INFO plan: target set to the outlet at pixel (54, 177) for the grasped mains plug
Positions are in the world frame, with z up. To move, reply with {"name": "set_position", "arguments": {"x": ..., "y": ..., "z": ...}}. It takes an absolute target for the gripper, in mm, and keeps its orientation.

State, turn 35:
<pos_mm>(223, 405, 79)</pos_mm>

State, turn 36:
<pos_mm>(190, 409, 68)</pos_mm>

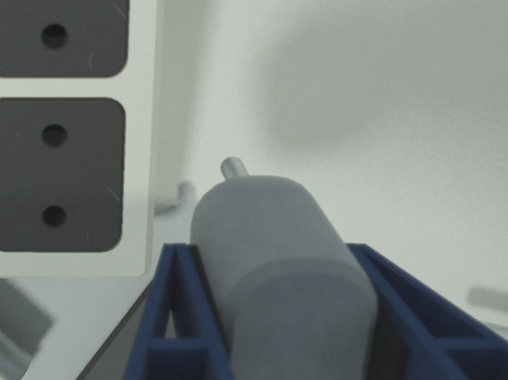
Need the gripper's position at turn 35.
(223, 405, 79)

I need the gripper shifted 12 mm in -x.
{"name": "set_position", "arguments": {"x": 178, "y": 409, "z": 68}}
